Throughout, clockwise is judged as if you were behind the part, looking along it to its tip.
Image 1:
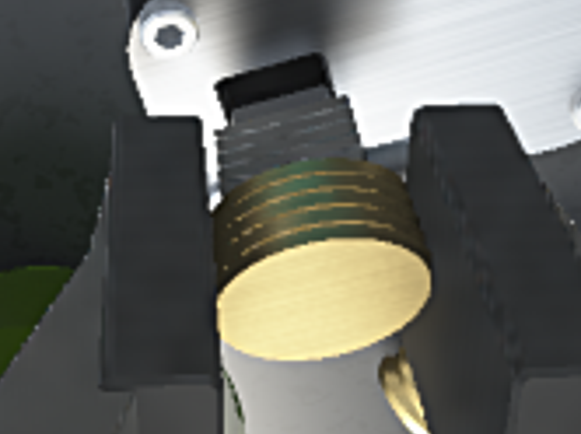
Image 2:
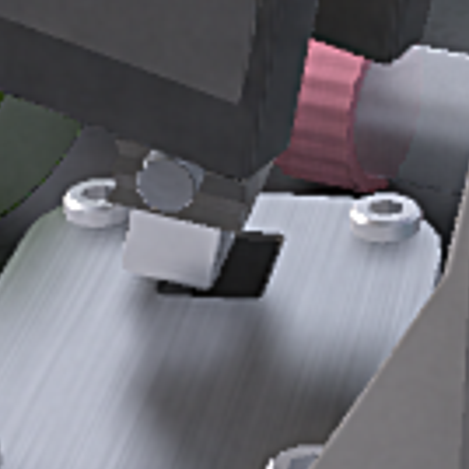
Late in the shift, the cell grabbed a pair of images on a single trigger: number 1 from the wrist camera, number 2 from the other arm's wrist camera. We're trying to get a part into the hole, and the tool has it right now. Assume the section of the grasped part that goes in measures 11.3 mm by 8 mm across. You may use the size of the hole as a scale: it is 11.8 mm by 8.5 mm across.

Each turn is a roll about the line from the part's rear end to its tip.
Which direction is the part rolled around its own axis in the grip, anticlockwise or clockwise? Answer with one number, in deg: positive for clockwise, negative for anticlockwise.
-15
